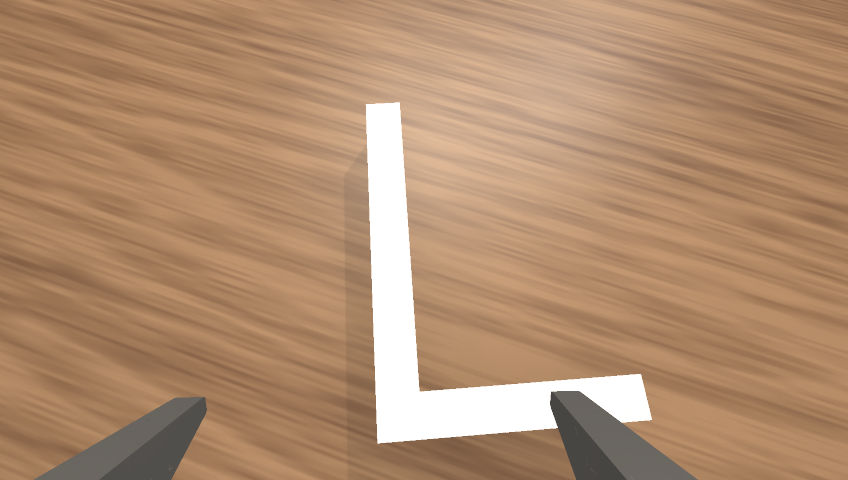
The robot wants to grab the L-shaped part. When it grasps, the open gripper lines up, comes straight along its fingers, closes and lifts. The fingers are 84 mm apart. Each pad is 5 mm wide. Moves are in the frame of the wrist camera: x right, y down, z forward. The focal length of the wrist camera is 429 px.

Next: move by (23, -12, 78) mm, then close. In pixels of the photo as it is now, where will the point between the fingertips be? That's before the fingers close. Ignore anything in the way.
(453, 304)

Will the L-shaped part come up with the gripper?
Yes.
